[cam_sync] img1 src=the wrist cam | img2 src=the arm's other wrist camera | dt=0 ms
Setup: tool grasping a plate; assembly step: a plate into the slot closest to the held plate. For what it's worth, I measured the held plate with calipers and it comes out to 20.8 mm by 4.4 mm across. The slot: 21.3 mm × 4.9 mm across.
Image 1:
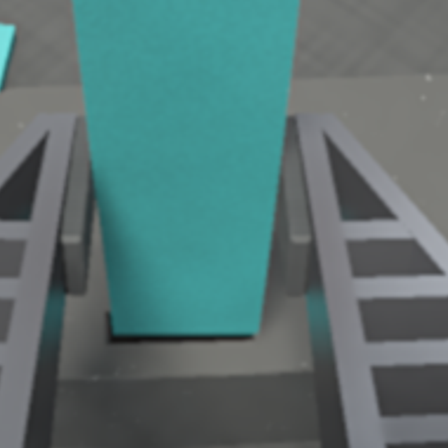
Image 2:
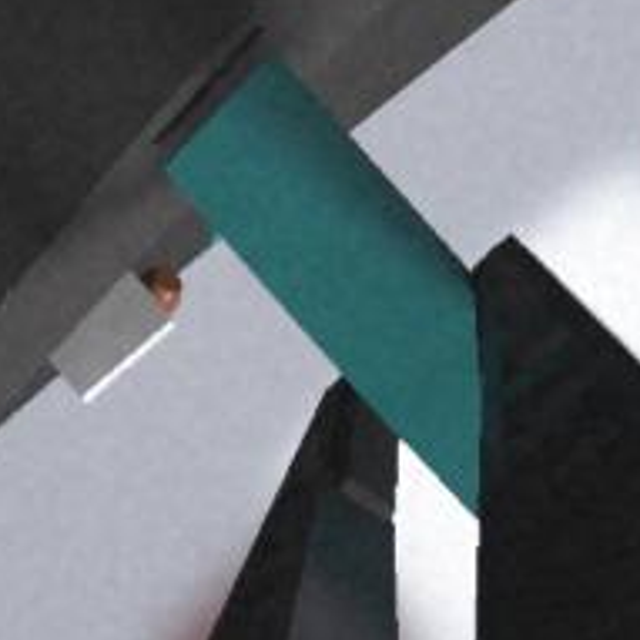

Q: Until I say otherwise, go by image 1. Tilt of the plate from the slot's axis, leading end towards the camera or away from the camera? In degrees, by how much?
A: 0°
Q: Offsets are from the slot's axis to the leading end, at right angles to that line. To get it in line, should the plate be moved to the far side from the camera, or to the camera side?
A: To the far side from the camera, 1 mm.
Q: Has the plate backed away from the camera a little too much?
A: No
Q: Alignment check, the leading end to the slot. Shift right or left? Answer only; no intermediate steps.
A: left
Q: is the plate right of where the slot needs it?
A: yes
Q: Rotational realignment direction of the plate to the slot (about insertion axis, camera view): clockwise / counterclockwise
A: counterclockwise
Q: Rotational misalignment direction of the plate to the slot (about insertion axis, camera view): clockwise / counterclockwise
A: clockwise
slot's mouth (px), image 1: x=179, y=326
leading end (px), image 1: x=186, y=321
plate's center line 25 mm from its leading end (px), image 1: x=186, y=237
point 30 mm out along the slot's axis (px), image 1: x=178, y=226
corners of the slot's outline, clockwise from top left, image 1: x=107, y=313, x=250, y=308, x=252, y=338, x=107, y=343
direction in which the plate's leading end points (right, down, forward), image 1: [0.00, 0.64, 0.77]
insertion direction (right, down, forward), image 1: [0.00, 0.64, 0.77]
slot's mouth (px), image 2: x=209, y=86
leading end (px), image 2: x=219, y=112
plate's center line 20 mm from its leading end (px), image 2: x=322, y=230
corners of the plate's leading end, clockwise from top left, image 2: x=265, y=58, x=279, y=55, x=178, y=162, x=162, y=168
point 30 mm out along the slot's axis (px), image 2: x=364, y=262
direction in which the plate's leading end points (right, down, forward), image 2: [-0.66, -0.75, 0.00]
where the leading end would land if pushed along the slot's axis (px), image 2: x=201, y=91
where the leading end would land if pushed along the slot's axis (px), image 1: x=186, y=331
